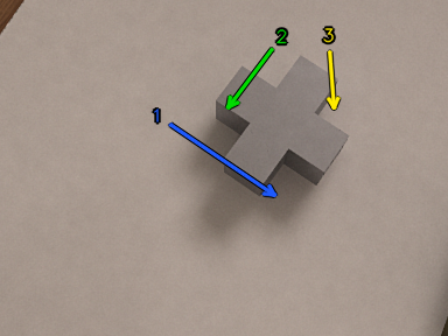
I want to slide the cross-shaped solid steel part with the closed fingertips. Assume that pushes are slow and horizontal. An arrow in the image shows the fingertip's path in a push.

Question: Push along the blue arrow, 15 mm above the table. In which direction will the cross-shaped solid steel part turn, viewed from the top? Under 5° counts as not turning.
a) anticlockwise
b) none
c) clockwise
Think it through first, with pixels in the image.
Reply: The push goes from (170, 124) to (274, 195).
In the image, it goes mostly right.
The center of mass is at (279, 126).
The push's line passes below the center of mass.
Pushing right, below the center of mass, turns it counterclockwise.
Answer: a
